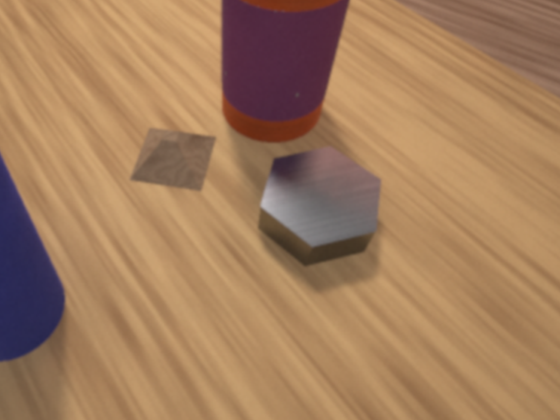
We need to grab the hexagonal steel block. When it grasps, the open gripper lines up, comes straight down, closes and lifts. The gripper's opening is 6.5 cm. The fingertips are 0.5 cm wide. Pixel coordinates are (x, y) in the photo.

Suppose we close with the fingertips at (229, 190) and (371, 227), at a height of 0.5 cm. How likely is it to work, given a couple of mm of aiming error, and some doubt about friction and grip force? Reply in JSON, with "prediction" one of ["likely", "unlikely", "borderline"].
{"prediction": "borderline"}
